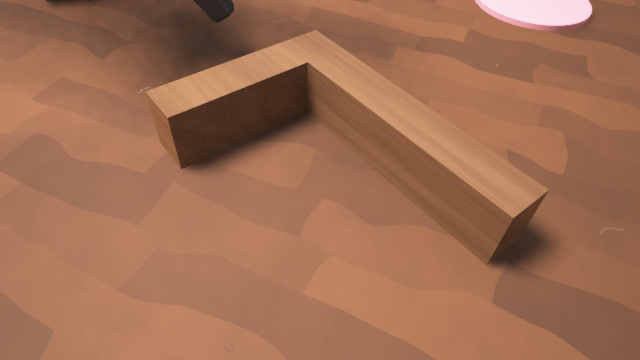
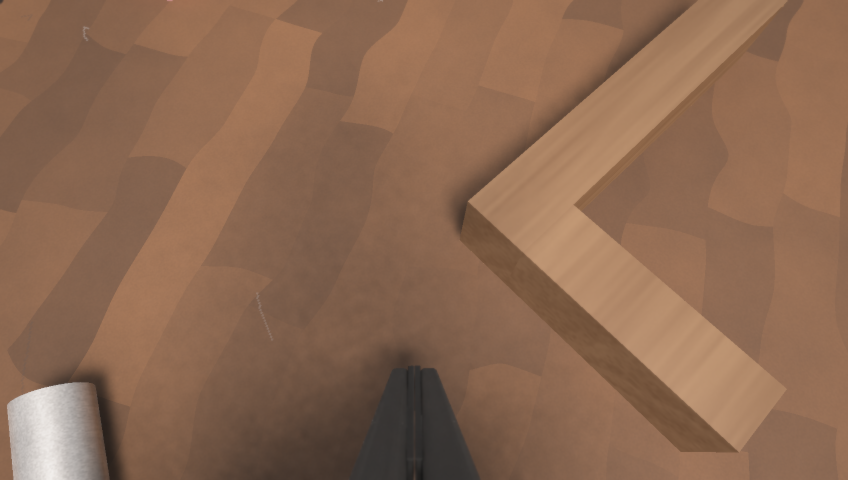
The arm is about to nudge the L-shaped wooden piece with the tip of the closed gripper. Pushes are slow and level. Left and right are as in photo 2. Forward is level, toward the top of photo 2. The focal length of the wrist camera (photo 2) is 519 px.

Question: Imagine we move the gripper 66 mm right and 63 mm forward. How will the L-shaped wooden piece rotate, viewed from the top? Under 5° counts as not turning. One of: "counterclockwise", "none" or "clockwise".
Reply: none

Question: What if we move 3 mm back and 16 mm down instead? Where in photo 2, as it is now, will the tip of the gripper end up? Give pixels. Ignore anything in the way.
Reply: (414, 401)
